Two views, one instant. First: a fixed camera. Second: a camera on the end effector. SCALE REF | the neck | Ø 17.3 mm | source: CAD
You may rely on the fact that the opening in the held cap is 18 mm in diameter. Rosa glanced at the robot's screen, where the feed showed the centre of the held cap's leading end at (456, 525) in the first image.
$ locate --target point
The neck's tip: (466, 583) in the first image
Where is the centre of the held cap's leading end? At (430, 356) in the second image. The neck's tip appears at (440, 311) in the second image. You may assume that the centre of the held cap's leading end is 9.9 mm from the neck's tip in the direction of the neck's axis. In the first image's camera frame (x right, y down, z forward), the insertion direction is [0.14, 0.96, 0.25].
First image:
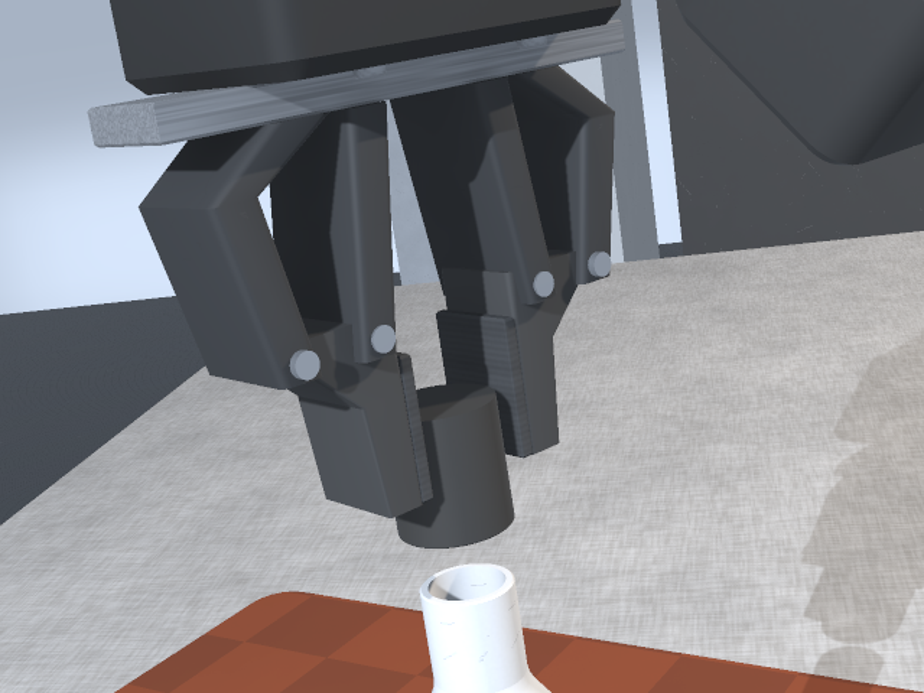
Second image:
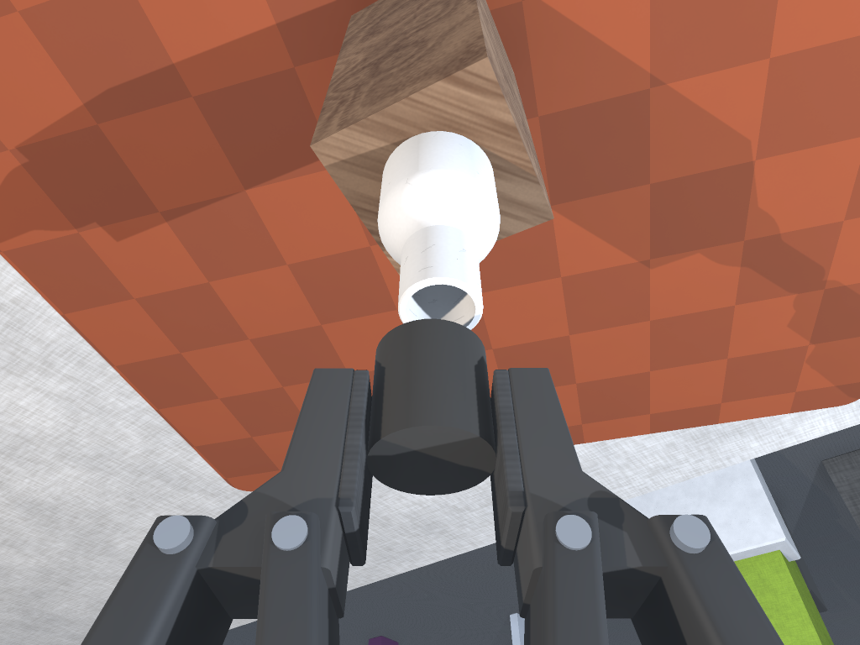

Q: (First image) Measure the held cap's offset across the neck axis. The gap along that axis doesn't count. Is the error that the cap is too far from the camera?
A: Yes
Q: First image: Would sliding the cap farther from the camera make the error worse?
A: Yes
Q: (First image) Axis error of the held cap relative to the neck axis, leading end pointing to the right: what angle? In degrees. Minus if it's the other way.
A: 0.6
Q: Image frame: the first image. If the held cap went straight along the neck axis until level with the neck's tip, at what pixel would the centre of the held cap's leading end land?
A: (464, 575)
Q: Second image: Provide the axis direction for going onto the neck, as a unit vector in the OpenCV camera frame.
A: [0.00, -0.70, 0.72]
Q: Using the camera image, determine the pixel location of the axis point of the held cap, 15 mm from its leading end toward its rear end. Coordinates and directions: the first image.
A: (443, 447)
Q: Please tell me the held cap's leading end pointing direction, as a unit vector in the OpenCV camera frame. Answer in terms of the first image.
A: [0.15, 0.96, 0.24]
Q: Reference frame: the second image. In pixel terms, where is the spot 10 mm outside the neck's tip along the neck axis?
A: (441, 347)
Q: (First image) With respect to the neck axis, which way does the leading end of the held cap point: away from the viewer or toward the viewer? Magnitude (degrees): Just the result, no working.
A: Toward, 0.2 degrees
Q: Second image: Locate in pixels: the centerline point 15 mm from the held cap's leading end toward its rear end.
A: (431, 420)
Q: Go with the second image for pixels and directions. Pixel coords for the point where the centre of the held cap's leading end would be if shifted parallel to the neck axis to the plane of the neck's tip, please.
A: (430, 321)
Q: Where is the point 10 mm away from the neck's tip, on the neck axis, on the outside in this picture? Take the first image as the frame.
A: (458, 531)
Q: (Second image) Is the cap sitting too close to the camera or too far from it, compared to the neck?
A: Too far
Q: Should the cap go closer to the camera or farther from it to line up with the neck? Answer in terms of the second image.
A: Closer
